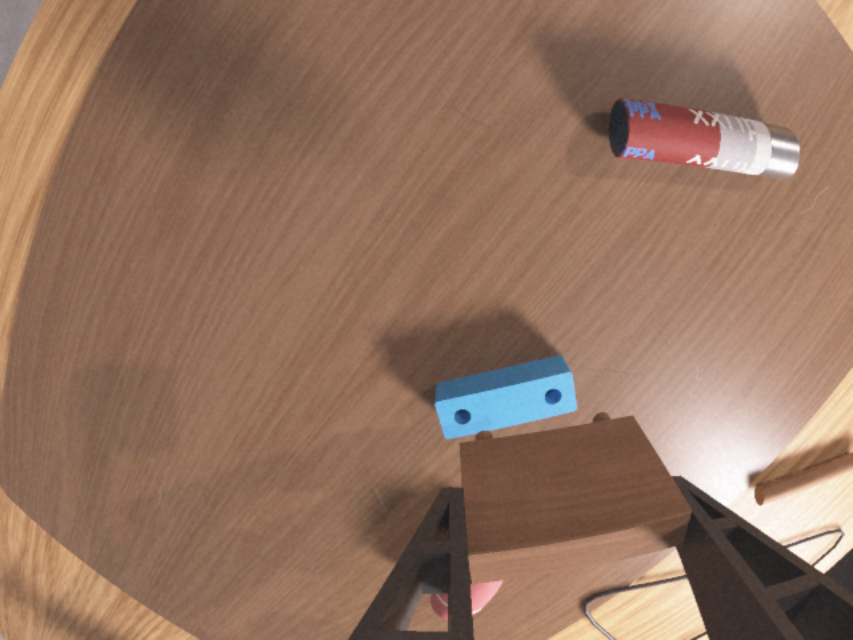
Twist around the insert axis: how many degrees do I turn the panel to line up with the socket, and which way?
6°, counterclockwise

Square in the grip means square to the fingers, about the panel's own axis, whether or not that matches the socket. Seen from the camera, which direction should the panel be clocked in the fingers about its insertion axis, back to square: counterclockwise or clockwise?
clockwise

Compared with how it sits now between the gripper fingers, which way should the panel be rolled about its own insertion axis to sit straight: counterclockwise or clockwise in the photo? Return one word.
clockwise

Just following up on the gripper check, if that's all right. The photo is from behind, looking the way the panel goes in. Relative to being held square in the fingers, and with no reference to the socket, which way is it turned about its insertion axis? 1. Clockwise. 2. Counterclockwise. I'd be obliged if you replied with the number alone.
2

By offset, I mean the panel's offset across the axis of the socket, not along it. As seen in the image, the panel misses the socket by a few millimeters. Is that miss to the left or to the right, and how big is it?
To the right, 8.4 mm

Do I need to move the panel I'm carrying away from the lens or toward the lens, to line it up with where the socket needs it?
I need to move it away from the lens.

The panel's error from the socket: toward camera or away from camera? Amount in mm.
Toward camera, 11.1 mm.

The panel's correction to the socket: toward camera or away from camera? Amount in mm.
Away from camera, 11.1 mm.
